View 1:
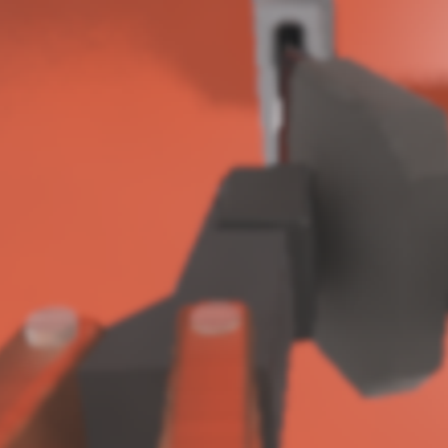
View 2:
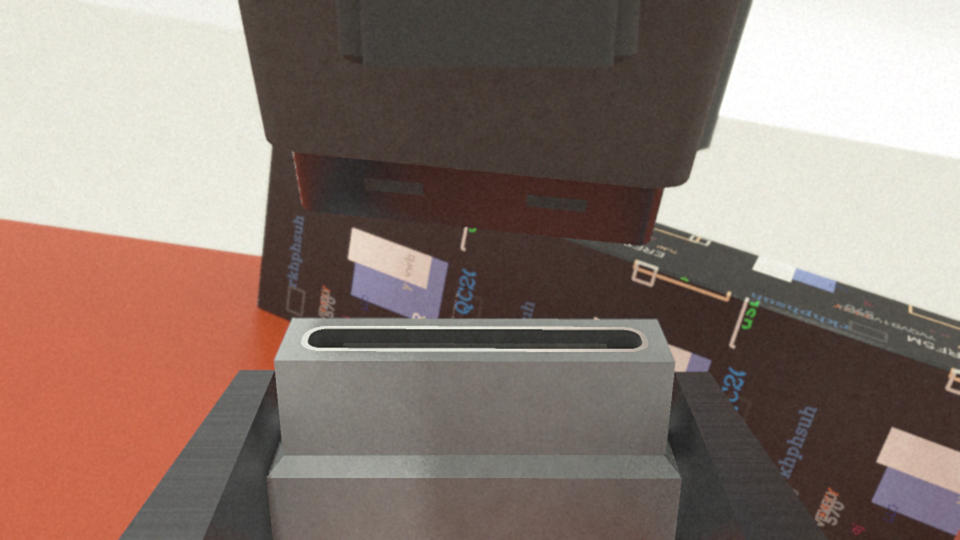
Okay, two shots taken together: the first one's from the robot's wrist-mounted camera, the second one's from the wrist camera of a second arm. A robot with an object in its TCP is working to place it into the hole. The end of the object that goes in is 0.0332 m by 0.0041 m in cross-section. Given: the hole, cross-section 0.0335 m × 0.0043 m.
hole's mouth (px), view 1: (294, 130)
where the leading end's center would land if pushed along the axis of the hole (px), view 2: (475, 339)
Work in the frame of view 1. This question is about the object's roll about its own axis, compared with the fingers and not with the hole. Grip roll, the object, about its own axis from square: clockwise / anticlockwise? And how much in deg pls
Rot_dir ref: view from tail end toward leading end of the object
6° clockwise
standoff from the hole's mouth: 13.2 mm
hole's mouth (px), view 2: (475, 339)
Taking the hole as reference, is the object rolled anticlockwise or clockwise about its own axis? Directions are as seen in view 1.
clockwise
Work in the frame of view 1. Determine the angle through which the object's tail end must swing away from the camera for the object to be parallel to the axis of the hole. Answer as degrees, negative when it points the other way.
7
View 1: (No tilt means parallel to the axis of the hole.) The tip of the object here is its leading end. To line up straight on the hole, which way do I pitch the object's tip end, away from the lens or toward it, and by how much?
Toward the lens, 7°
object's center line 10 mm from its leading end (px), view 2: (479, 133)
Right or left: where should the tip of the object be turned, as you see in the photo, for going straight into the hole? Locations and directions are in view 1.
right
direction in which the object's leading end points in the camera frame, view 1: [-0.42, -0.29, 0.86]
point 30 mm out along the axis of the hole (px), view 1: (281, 218)
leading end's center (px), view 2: (476, 214)
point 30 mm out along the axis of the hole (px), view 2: (477, 32)
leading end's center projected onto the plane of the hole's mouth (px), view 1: (294, 130)
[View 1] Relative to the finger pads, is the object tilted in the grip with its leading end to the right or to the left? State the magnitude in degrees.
27° left
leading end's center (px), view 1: (289, 165)
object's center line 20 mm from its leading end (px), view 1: (351, 216)
